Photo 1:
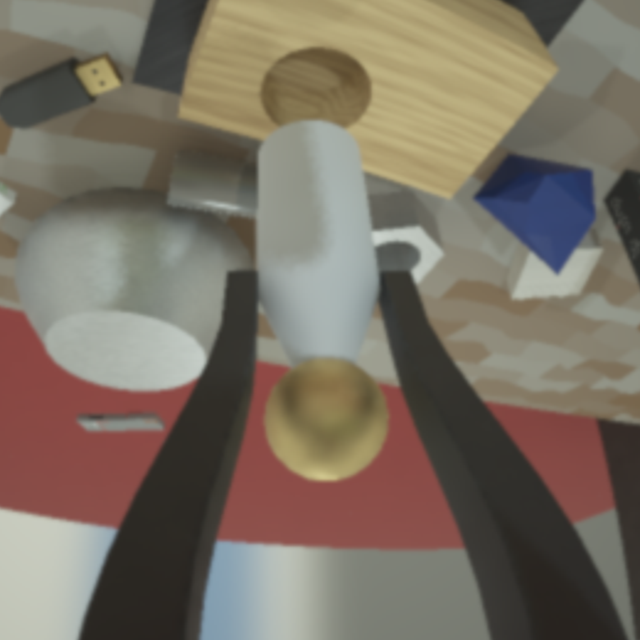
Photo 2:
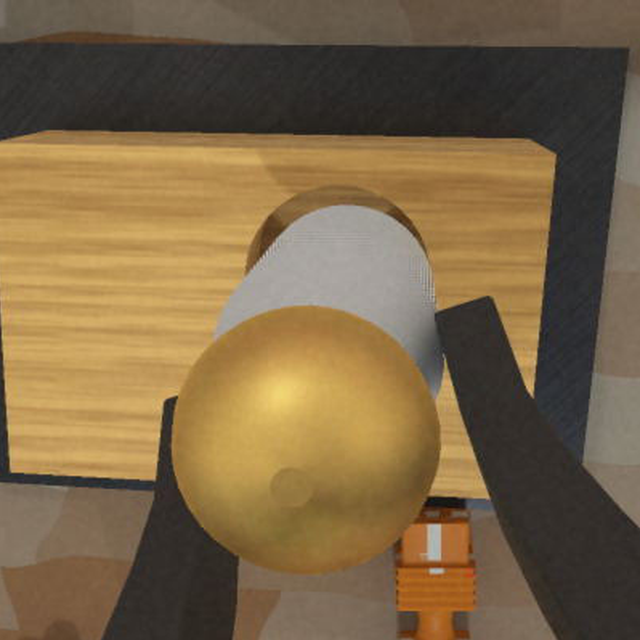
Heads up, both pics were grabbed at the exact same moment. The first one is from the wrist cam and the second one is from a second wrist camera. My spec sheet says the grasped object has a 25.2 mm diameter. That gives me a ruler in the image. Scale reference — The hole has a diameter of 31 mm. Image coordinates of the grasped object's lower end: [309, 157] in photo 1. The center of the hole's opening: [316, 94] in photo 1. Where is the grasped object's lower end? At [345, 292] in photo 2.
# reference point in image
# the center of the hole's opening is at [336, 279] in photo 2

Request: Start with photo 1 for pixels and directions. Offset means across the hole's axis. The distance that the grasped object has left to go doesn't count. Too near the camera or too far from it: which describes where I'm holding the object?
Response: Too far from it.
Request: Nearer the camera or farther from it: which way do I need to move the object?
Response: Nearer the camera.
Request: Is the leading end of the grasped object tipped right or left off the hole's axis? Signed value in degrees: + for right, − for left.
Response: -0.4
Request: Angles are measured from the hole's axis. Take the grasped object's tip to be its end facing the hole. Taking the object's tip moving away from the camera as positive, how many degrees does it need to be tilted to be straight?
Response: 1.9°
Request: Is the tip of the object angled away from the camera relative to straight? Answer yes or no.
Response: no
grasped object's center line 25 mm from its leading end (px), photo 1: [315, 236]
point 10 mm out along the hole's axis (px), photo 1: [318, 116]
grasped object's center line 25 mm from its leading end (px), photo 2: [334, 330]
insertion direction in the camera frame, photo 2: [0.12, -0.30, 0.95]
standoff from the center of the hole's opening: 24.2 mm
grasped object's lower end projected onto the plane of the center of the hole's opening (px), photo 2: [349, 261]
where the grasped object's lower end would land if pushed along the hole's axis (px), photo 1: [305, 100]
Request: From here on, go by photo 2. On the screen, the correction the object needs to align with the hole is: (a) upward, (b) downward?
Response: (b) downward
